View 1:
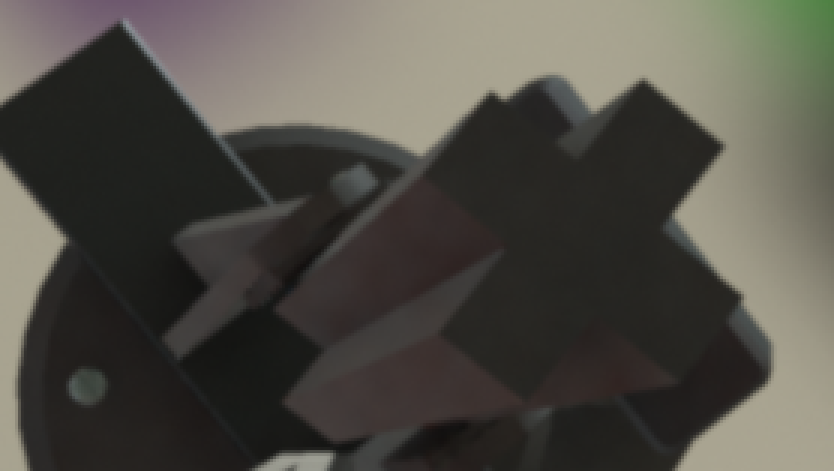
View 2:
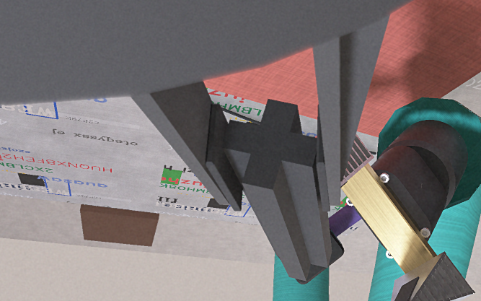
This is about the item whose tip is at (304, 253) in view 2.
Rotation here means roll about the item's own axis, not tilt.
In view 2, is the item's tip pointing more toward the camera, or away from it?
away
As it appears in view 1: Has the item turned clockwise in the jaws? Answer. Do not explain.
no
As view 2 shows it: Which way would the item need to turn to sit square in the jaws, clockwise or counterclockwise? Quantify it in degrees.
13 deg counterclockwise
